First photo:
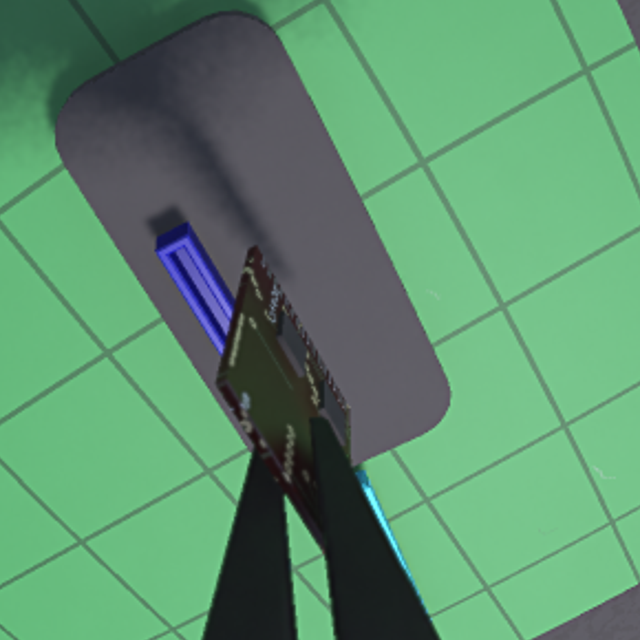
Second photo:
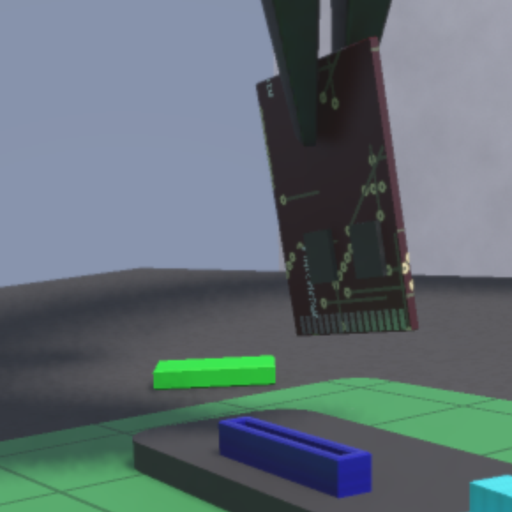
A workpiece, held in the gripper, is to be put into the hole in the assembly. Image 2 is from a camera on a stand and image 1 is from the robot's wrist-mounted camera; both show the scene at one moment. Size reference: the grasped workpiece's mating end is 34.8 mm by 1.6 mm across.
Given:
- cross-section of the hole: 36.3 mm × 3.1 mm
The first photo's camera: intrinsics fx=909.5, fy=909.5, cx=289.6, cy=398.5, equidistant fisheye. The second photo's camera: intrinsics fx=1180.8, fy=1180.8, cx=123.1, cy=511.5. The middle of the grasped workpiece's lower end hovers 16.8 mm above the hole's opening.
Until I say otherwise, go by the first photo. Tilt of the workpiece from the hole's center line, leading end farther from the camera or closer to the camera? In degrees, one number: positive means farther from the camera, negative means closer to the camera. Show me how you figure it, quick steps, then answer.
If it were straight, the workpiece would be seen about 29° from end-on
It's seen about 25° from end-on
Its tail end leans 29 - 25 = 4° closer to the camera, so its leading end points farther from the camera
Answer: 4
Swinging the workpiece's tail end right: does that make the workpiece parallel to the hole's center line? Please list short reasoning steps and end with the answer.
Leading end at (301,331)
30 mm back along its center line: (294,418)
If it were straight, that would be at (321,429)
The difference has a component of 25.6 px left
At about 6.95 px/mm, that's 25.6 / 6.95 = 3.7 mm
Its tail end leans asin(3.7 / 30) = 7° that way, so its leading end points right
Answer: yes
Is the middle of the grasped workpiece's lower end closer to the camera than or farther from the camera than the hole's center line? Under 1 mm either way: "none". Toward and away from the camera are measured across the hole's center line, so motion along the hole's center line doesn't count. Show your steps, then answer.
The first photo: leading end at (301,331), hole at (223,327)
The second photo: leading end at (353,333), hole at (289,435)
Let g be the gap along the axis, d the offset away from the first photo's camera, and s the offset to the right in the first photo
s ≈ 14.0 mm
In the first photo it looks 1.3 mm out along the axis: 0.47 g + 0.88 d - 0.08 s = 1.3
In the second photo it looks 18.4 mm out along the axis: 0.97 g - 0.22 d + 0.05 s = 18.4
Solving: g = 16.8 mm, d = -6.2 mm
Answer: closer
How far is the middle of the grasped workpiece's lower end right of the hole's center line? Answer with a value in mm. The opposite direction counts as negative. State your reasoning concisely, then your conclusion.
Leading end at (301,331), hole at (223,327)
Gap along the axis ≈ 16.8 mm
Pushed straight in, it lands at (292,289)
Its miss has a component of 73.5 px right
Scale that way ≈ 5.26 px/mm
Offset = 73.5 / 5.26 = 14.0 mm
Answer: 14.0
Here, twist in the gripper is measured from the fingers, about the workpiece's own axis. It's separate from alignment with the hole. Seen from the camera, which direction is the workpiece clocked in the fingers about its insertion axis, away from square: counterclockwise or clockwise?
counterclockwise
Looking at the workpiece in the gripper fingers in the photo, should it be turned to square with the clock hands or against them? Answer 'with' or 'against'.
with
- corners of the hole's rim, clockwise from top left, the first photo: (168,255), (183,247), (272,394), (259,400)
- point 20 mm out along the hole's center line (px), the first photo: (226,382)
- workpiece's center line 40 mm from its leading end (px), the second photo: (319,111)
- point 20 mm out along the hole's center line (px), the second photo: (286,325)
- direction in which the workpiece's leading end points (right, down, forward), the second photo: [0.19, 0.96, 0.21]
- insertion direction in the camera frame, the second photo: [0.06, 0.96, 0.28]
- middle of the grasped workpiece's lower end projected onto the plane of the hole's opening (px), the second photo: (354,422)
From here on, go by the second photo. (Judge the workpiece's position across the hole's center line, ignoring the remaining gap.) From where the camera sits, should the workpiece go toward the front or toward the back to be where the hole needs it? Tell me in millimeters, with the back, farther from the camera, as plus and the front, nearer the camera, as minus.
-9.4 mm
